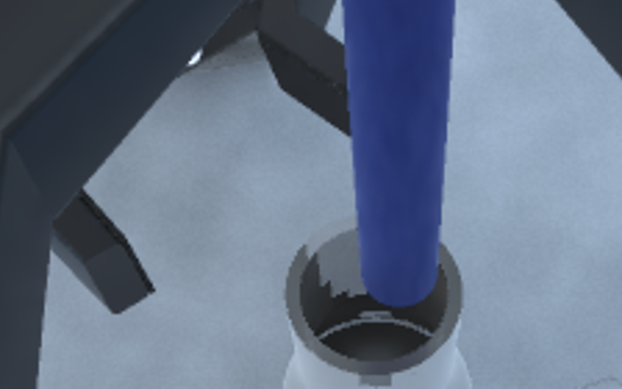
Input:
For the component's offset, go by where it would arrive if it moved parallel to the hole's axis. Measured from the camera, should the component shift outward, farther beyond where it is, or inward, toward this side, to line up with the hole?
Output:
Inward
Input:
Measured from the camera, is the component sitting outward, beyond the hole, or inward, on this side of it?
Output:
Outward
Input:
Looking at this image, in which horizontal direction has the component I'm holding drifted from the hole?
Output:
To the right.
